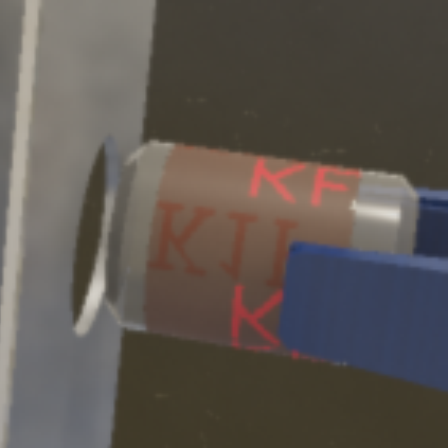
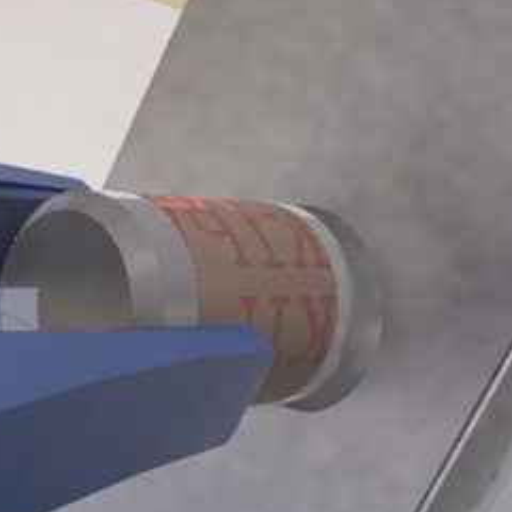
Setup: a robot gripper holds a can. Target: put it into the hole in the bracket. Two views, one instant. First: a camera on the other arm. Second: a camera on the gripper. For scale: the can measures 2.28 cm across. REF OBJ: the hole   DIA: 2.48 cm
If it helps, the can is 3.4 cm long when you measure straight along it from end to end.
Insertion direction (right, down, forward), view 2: [0.59, 0.05, 0.81]
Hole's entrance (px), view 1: [96, 235]
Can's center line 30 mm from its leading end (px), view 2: [93, 306]
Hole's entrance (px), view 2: [297, 308]
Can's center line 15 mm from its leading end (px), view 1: [244, 250]
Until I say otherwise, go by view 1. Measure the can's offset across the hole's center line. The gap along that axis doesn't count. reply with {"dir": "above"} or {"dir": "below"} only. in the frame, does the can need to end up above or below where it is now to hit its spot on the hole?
{"dir": "below"}
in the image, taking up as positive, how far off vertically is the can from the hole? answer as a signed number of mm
+1.0 mm
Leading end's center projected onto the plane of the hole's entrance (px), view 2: [300, 301]
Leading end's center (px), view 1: [122, 231]
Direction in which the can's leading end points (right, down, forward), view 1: [-0.97, -0.13, 0.21]
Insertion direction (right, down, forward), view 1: [-0.97, -0.13, 0.21]
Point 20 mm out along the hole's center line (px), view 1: [259, 260]
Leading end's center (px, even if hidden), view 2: [284, 302]
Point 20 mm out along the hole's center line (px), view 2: [181, 312]
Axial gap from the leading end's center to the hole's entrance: 3.1 mm
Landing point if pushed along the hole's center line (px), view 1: [97, 227]
